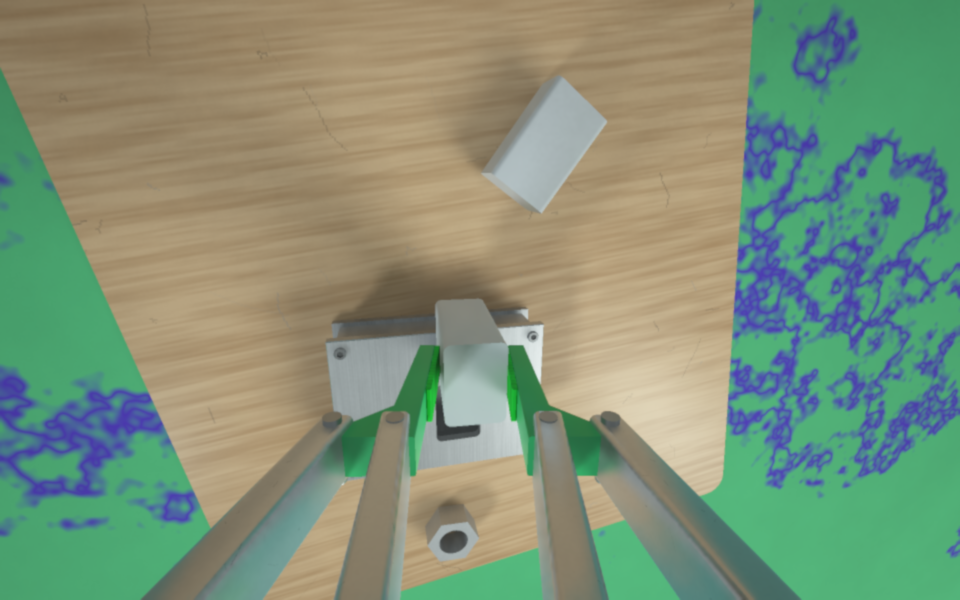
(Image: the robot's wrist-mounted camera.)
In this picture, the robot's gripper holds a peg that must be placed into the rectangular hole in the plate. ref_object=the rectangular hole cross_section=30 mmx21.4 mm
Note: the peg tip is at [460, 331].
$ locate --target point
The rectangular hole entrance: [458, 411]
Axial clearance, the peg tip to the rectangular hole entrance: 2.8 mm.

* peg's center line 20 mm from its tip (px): [465, 350]
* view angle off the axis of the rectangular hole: 34.1 degrees
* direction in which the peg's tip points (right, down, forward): [-0.15, -0.29, 0.95]
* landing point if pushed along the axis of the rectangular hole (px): [458, 329]
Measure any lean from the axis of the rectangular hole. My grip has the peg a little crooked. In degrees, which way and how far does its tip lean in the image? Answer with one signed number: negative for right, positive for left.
-3.8°
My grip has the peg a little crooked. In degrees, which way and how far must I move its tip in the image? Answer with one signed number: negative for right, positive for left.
3.8°
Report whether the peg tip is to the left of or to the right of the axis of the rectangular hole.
right
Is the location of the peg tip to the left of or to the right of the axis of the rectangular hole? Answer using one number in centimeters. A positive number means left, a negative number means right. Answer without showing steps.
-1.36
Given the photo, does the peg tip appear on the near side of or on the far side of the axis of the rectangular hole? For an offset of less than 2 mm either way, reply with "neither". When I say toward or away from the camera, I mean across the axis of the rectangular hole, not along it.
near side
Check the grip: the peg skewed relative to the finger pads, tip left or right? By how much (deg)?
left, 8.0 degrees
